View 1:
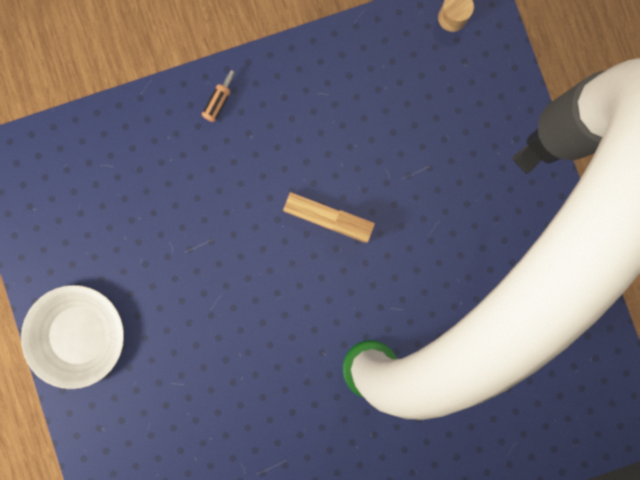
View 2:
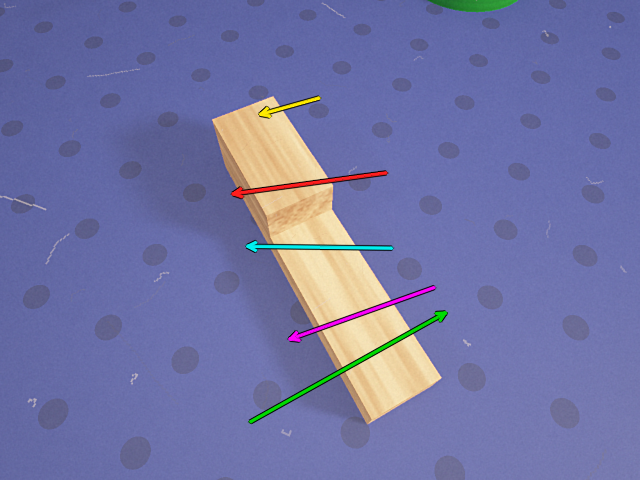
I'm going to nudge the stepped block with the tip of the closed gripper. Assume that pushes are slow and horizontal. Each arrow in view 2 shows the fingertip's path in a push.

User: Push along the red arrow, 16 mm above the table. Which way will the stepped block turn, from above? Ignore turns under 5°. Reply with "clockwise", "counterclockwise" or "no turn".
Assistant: counterclockwise
